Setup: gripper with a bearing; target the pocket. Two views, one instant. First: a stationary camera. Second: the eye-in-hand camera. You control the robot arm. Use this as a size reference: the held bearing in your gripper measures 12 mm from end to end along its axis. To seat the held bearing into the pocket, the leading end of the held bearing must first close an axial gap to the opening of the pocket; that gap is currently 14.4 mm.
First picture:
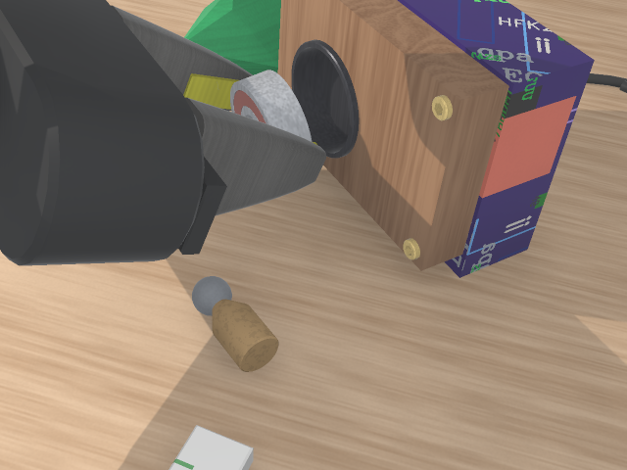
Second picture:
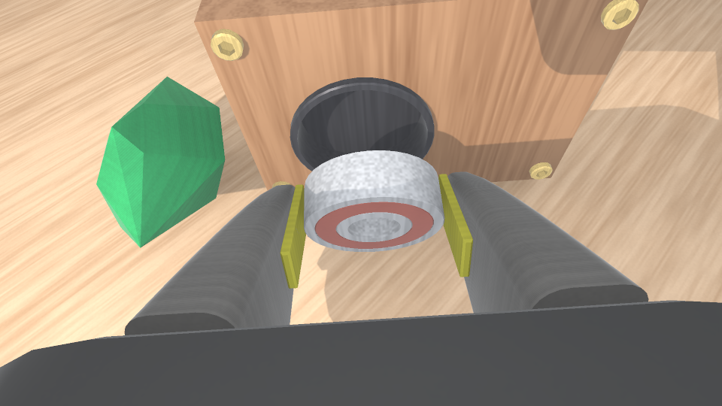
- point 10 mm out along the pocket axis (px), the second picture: (364, 168)
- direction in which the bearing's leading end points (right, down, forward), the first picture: [0.86, -0.40, 0.32]
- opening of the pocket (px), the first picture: (320, 101)
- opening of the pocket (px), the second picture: (362, 141)
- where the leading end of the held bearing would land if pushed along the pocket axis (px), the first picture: (321, 111)

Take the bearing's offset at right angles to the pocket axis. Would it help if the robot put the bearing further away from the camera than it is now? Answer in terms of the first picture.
No

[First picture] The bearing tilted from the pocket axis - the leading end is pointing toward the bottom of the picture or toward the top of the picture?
up

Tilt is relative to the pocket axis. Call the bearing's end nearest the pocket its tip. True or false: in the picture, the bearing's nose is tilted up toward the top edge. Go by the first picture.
True
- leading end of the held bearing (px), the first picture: (285, 121)
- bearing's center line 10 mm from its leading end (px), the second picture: (373, 221)
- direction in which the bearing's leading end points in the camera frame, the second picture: [-0.05, -0.89, 0.45]
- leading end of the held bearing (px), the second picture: (371, 187)
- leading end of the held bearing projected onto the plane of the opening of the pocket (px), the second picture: (368, 148)

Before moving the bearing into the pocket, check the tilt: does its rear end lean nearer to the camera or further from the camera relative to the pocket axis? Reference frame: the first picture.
further

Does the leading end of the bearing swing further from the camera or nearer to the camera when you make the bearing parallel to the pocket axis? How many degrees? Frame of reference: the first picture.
5 degrees further
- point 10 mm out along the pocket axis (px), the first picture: (295, 108)

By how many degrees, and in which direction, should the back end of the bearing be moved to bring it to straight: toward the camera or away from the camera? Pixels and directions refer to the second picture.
8°, toward the camera
